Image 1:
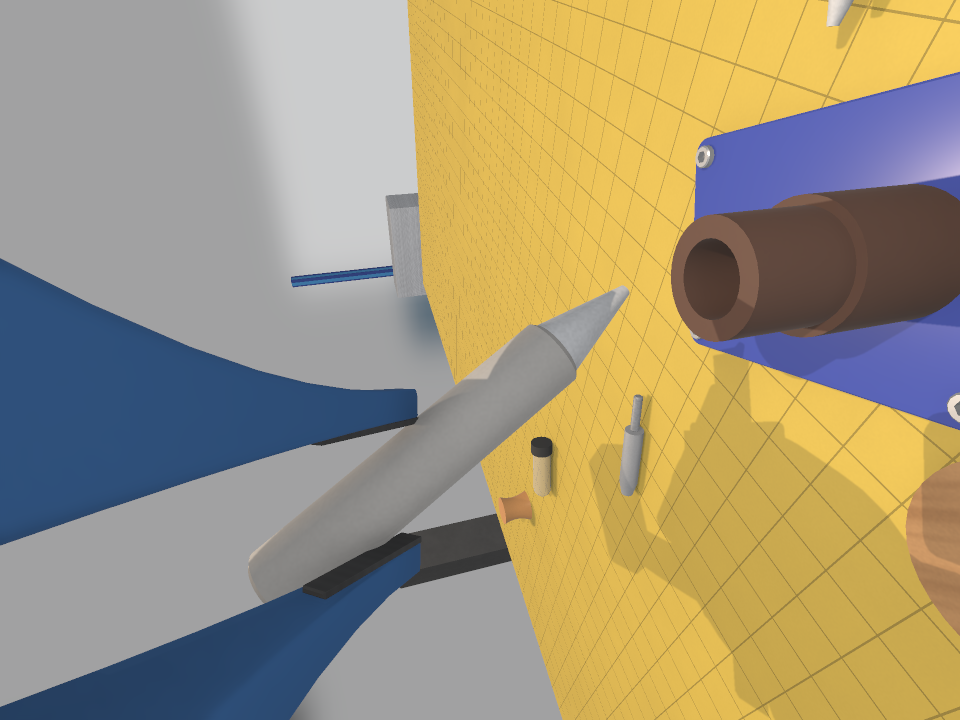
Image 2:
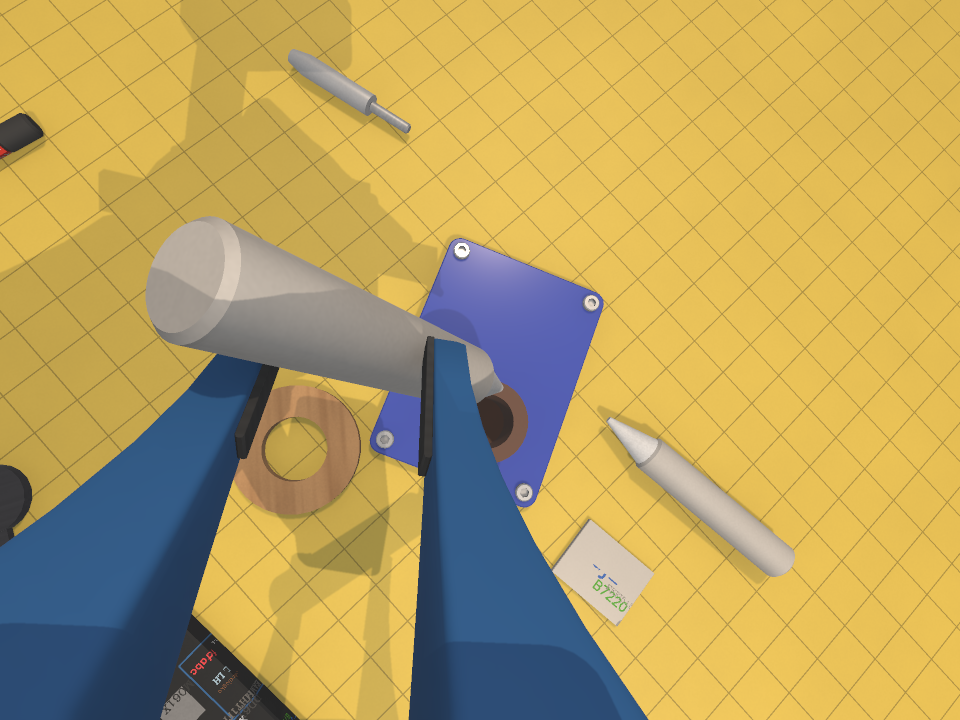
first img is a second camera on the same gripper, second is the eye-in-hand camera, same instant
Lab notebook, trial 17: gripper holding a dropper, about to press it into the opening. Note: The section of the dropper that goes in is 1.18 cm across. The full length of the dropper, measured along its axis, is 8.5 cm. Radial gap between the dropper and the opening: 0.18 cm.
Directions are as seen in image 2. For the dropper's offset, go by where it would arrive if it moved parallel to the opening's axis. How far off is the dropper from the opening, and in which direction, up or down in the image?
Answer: 8.6 mm up
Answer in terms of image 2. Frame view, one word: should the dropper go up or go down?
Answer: down
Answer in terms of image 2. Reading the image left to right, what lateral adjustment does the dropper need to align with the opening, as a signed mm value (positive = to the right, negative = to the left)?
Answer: -1.7 mm
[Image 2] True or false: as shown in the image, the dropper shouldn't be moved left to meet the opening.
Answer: False
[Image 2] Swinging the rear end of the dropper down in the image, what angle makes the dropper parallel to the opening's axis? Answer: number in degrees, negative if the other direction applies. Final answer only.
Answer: +4
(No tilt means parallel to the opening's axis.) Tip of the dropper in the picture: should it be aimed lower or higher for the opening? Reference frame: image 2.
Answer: higher
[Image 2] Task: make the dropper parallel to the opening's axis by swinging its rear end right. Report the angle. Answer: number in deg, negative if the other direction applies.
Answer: +30
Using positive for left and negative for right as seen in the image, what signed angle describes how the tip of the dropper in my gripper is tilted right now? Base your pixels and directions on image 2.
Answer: -30°
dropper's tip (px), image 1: (625, 290)
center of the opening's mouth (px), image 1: (709, 279)
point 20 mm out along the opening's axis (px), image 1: (613, 292)
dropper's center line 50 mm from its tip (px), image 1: (431, 453)
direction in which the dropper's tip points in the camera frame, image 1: [0.76, -0.63, 0.15]
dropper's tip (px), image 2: (499, 387)
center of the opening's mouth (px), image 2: (486, 421)
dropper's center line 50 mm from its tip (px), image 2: (386, 348)
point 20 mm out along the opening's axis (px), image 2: (496, 421)
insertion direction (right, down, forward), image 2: [-0.10, 0.13, 0.99]
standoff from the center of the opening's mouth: 12.6 mm
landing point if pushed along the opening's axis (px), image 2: (492, 390)
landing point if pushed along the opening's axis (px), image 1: (680, 282)
